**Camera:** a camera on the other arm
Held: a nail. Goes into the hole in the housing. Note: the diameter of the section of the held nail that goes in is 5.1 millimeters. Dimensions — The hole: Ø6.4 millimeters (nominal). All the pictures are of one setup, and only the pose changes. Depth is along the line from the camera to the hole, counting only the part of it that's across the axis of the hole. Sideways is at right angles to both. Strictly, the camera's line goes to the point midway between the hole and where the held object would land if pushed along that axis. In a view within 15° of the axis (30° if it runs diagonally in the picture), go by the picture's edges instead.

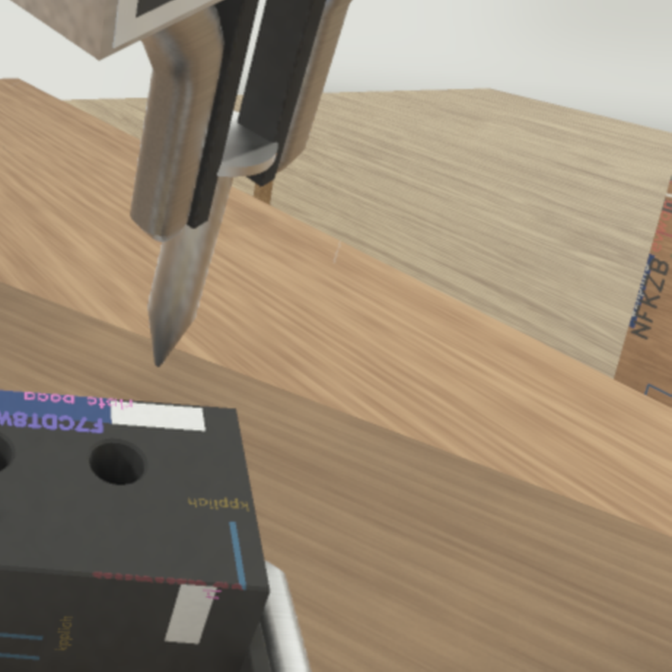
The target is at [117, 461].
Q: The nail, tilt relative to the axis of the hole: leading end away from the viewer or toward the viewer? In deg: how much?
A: 1.7 degrees toward

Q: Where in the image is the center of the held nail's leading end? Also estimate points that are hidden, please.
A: [157, 364]

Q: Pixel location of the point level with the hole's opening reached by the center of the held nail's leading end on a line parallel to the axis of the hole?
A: [140, 446]

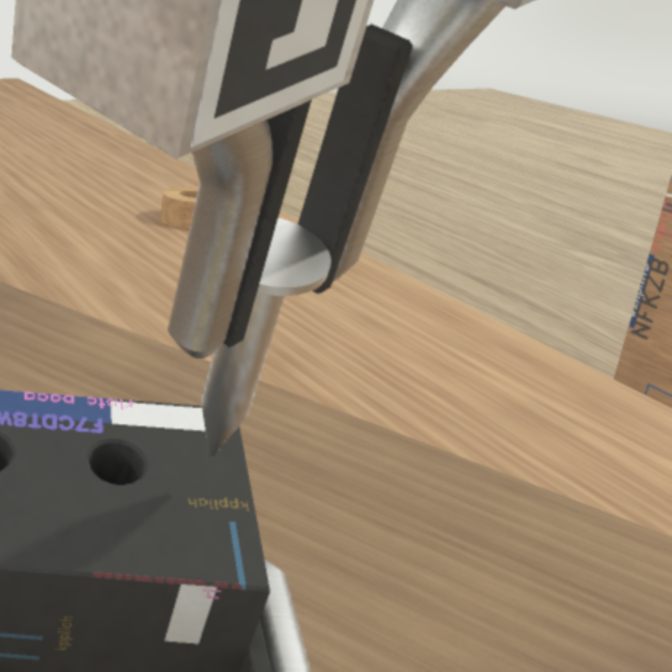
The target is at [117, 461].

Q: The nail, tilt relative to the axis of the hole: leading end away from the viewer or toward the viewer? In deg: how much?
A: 0.0 degrees

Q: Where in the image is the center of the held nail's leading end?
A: [211, 453]

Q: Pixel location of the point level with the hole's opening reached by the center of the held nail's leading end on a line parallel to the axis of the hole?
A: [204, 476]

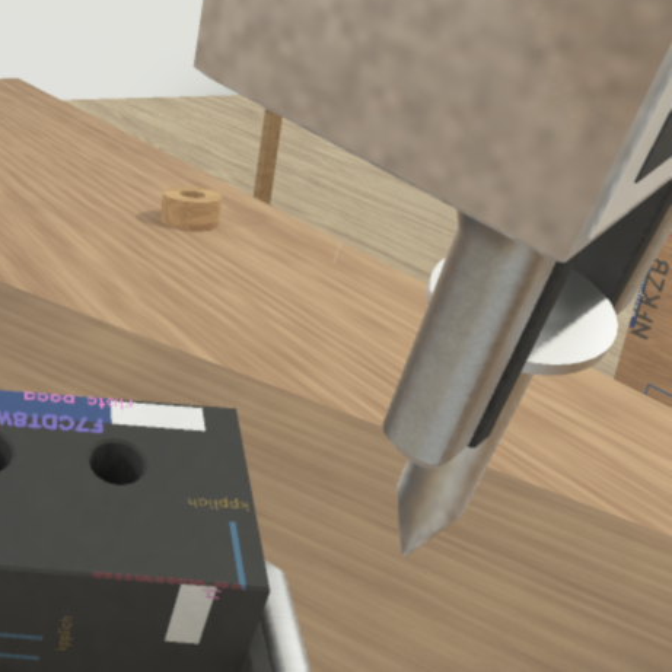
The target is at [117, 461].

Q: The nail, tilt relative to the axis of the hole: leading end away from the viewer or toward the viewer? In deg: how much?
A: 4.0 degrees away

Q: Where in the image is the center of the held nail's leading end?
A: [405, 551]

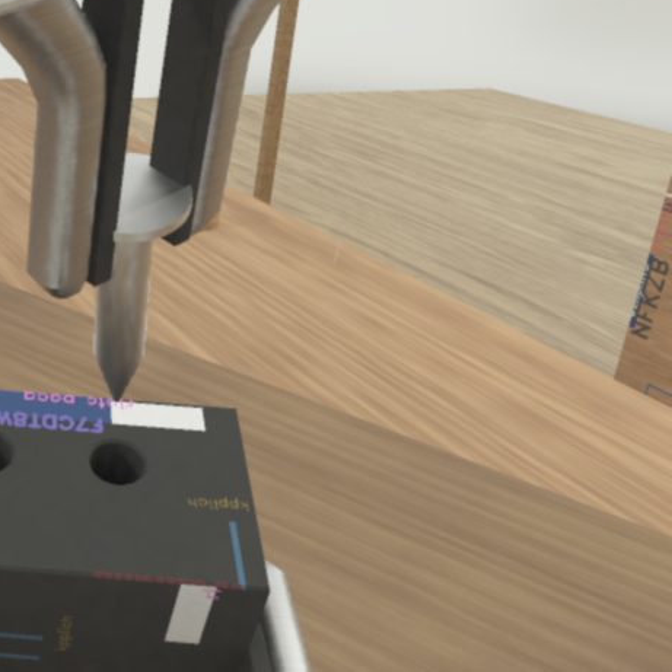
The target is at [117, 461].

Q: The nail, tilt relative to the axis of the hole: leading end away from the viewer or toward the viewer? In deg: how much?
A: 6.2 degrees away

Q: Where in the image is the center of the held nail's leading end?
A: [116, 399]

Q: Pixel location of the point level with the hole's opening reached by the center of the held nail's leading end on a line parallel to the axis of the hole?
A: [103, 468]

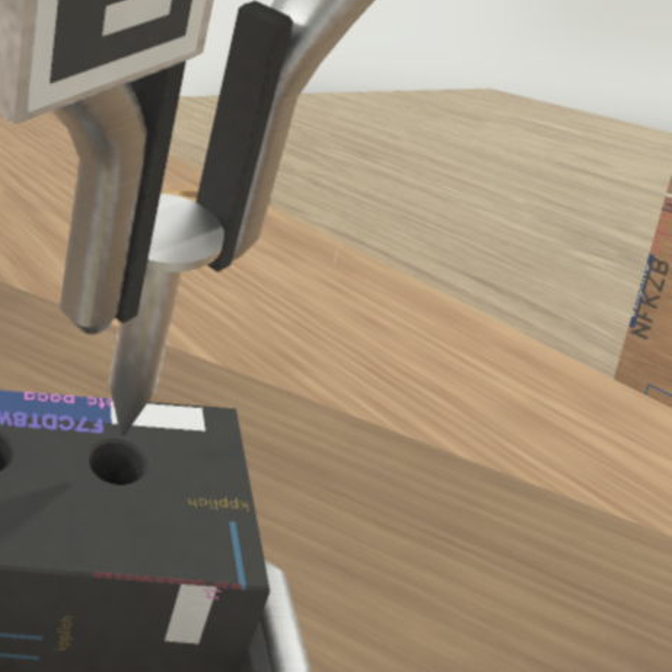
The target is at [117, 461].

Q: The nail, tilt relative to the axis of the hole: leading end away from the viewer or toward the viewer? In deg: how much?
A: 0.0 degrees

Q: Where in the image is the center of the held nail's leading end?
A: [122, 433]

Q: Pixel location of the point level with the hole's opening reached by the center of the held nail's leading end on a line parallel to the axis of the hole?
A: [117, 461]

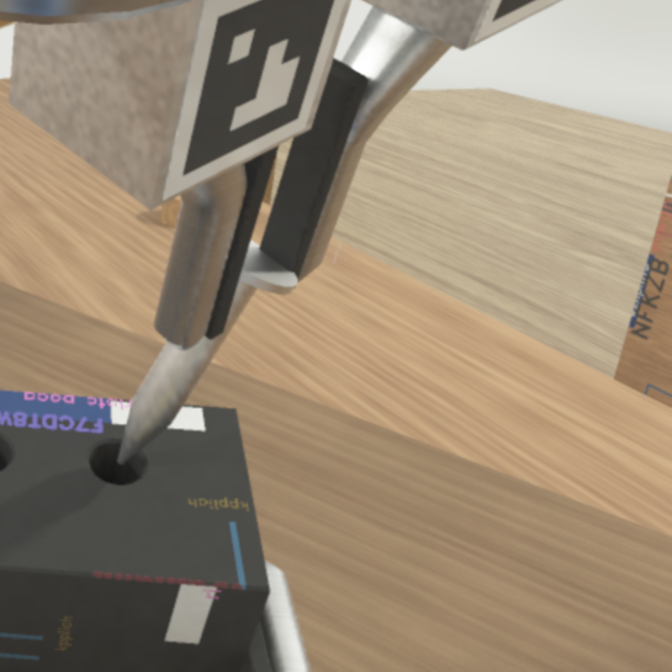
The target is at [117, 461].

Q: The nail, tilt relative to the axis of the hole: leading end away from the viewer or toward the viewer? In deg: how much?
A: 17.2 degrees toward

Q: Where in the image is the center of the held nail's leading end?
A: [120, 462]

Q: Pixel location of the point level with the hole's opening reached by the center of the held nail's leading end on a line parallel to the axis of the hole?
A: [120, 464]

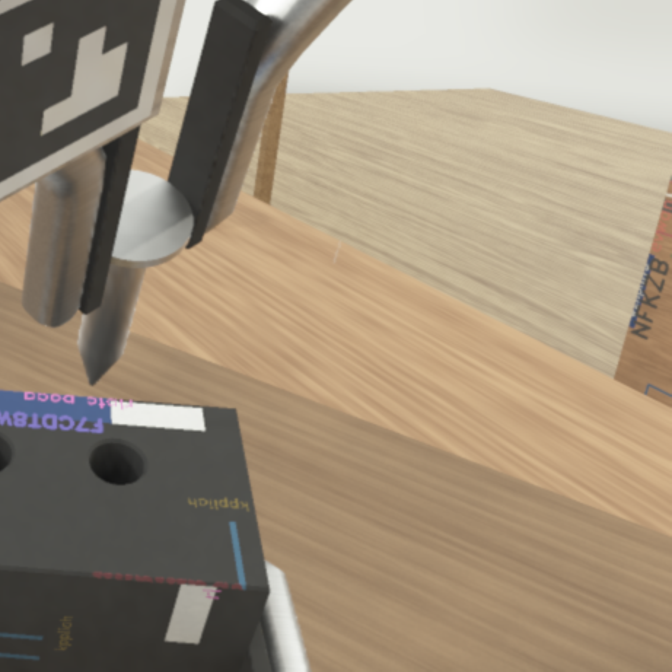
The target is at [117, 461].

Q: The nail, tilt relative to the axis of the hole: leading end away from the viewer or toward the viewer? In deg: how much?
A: 12.4 degrees away

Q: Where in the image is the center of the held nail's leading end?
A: [92, 383]

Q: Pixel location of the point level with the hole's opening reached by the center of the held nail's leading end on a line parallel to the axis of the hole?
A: [84, 432]

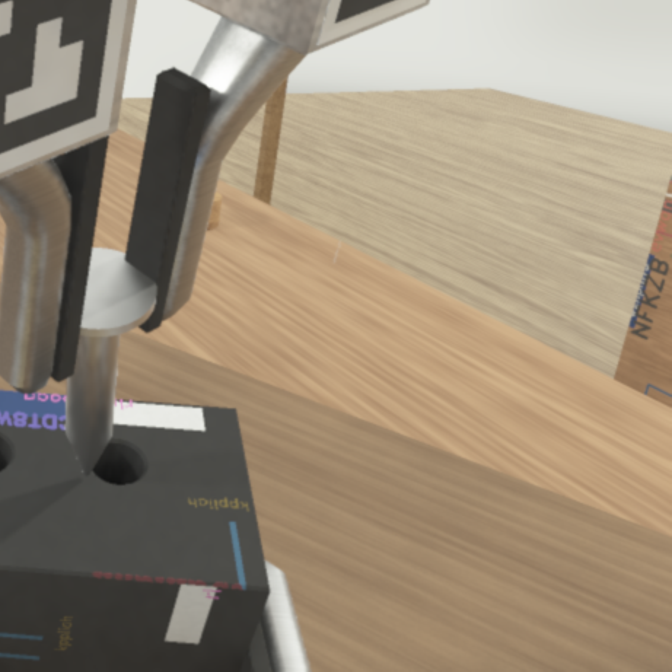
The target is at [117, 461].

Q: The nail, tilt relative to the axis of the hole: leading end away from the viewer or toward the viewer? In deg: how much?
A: 4.5 degrees away

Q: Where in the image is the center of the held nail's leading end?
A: [86, 473]

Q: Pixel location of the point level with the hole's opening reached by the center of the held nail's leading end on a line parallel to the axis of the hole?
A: [86, 476]
